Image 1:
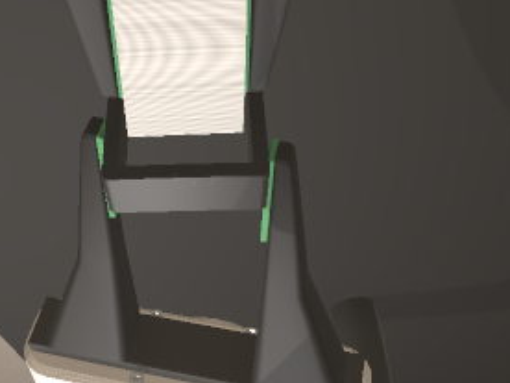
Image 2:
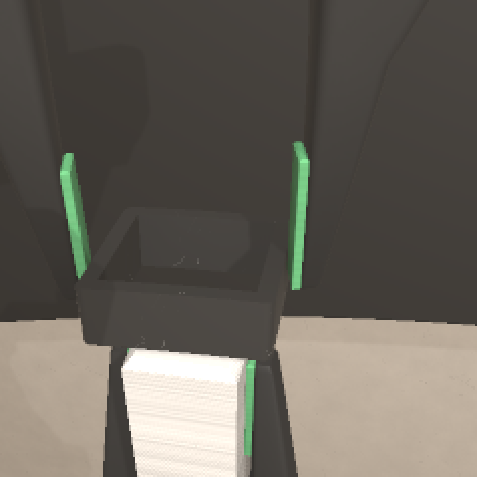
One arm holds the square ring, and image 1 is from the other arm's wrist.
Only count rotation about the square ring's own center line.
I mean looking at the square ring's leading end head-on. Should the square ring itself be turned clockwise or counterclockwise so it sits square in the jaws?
Clockwise
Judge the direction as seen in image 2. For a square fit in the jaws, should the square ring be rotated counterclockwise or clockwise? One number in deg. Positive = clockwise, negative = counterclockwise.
-13
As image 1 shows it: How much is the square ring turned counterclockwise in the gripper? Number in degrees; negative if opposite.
13
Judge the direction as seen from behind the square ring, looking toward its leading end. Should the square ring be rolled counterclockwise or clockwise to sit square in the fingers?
Counterclockwise
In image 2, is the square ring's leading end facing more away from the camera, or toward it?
Away
